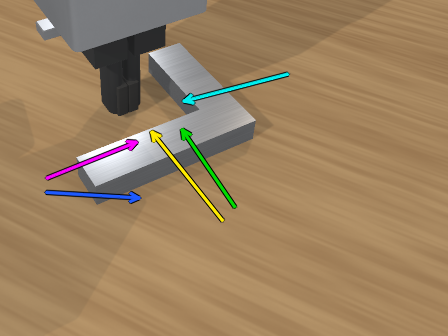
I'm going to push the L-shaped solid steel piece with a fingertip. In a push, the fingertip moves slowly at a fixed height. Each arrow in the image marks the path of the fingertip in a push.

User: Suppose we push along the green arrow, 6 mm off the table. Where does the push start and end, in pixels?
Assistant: From (234, 206) to (182, 130)

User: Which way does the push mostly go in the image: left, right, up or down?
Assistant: up

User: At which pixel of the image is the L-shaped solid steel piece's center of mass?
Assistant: (176, 121)

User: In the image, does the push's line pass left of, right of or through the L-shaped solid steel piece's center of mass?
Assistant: Through it

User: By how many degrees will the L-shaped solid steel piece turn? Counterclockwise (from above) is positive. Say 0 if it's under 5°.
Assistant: 0
